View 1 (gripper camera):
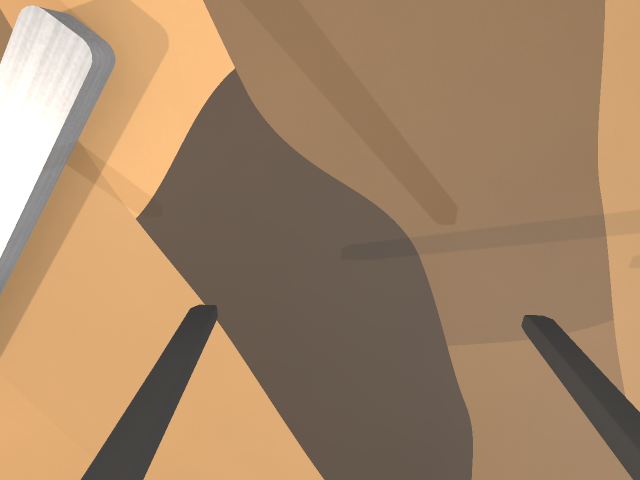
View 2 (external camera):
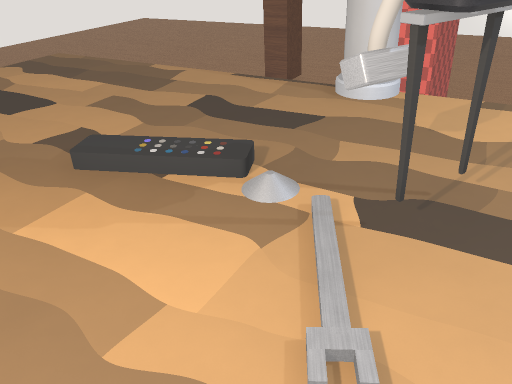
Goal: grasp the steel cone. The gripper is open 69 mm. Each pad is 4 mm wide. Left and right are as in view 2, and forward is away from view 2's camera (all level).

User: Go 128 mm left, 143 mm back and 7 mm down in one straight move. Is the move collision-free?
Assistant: Yes.
